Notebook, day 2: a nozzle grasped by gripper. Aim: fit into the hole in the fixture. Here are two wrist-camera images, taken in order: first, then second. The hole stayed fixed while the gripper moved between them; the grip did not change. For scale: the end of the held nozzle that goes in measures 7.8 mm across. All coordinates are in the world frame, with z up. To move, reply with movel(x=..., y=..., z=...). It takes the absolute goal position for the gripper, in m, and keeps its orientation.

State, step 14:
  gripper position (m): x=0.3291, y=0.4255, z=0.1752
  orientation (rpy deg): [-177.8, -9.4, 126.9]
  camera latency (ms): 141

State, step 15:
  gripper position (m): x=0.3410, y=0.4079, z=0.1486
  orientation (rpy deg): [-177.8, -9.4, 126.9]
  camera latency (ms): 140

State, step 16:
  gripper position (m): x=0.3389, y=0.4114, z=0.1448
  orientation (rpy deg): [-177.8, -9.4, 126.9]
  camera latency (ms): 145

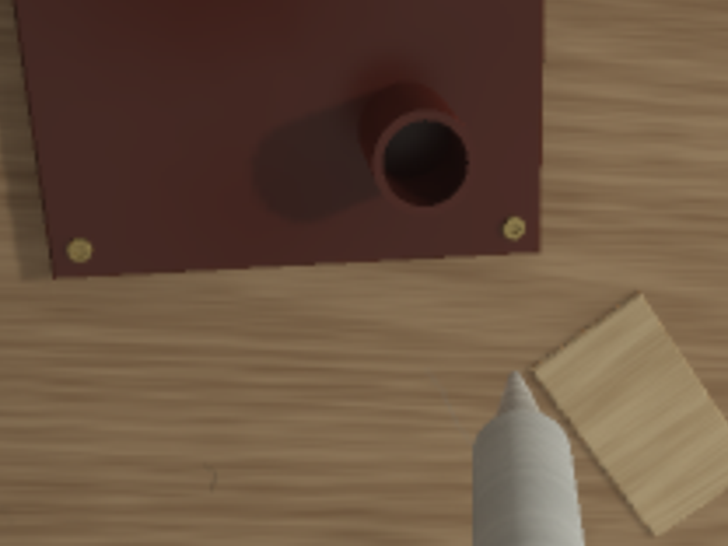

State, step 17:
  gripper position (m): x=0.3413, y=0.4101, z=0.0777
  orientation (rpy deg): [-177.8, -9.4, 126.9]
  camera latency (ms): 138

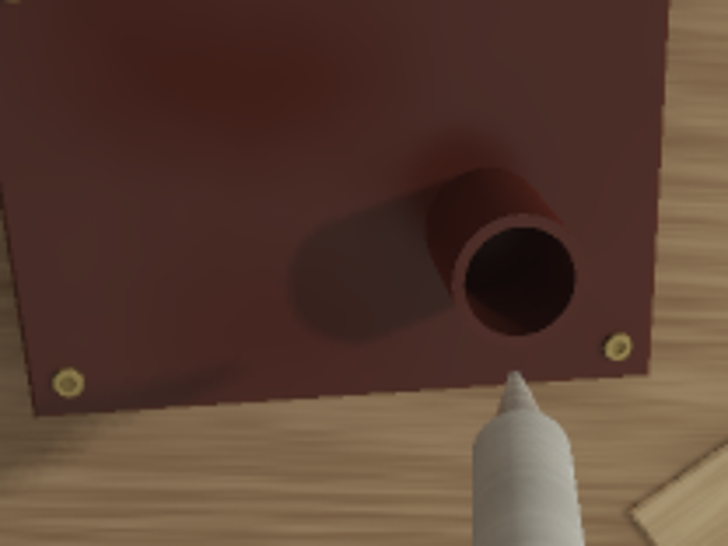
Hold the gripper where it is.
movel(x=0.3413, y=0.4101, z=0.0777)
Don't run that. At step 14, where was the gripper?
x=0.3291, y=0.4255, z=0.1752
